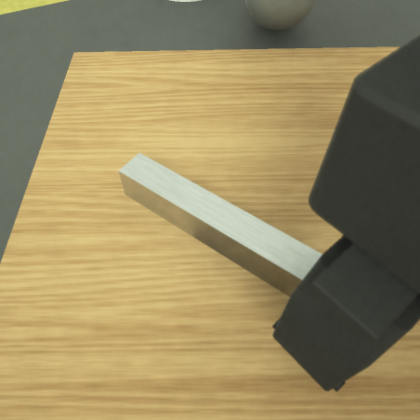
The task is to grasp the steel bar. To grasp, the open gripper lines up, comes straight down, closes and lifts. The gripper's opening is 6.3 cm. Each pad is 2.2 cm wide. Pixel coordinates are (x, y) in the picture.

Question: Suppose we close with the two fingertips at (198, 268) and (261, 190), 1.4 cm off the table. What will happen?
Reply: It's held firmly, and lifts cleanly.
